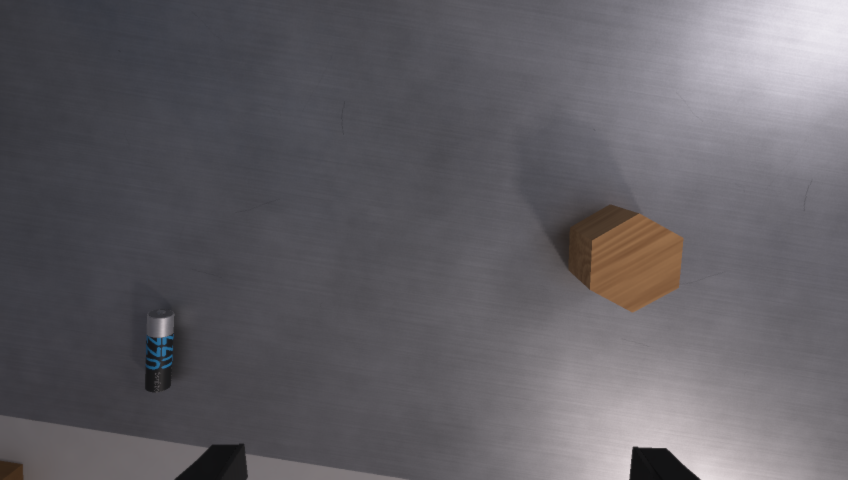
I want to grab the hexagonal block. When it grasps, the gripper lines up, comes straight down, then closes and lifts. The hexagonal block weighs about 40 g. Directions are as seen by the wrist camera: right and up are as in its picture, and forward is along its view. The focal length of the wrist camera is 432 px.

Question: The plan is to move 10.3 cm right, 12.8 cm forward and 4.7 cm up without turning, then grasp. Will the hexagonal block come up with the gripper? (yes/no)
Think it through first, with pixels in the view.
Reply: Open fingertips: [527, 258] and [707, 257]
Their height above the table: 1.9 cm
Way in: clear.
The fingers overlap it by 1.8 cm from their tips.
Width at the pads: 4.5 cm
Once gripped, the pads press on it head-on.
Weight: about 40 g
Center of mass: [620, 255], 0.1 cm horizontally from the middle of where it's gripped
The pads can hold that.
Answer: yes
